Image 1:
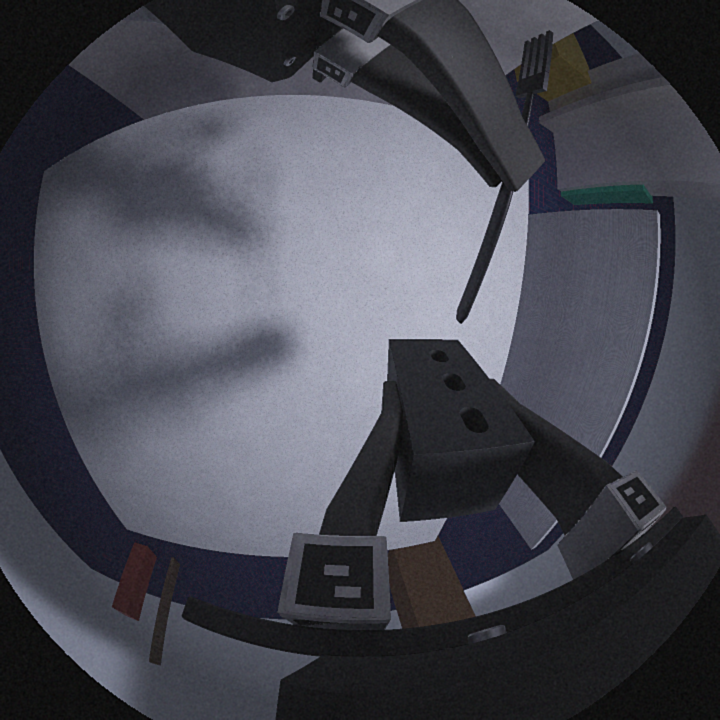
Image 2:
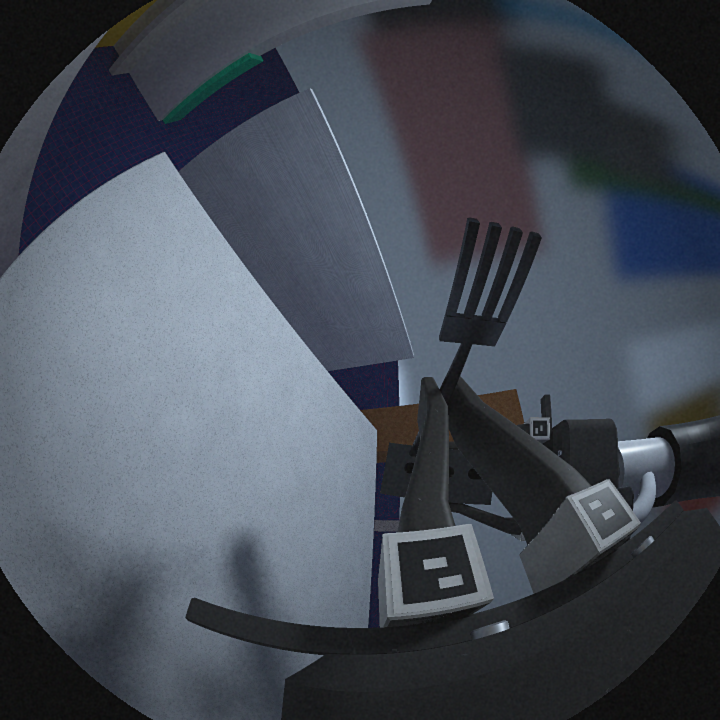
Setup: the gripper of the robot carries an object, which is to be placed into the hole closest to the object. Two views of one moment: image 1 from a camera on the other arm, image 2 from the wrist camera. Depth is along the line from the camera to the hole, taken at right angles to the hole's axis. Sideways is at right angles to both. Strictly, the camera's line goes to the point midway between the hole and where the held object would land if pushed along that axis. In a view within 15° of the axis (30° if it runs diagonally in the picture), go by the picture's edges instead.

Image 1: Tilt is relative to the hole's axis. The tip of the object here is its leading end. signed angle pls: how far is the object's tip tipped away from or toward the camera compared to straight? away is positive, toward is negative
+6°
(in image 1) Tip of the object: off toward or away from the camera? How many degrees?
Away, 6°
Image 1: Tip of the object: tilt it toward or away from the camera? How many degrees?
Toward, 6°
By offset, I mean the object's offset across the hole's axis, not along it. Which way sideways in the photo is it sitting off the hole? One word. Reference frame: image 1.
right
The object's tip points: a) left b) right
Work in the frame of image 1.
a
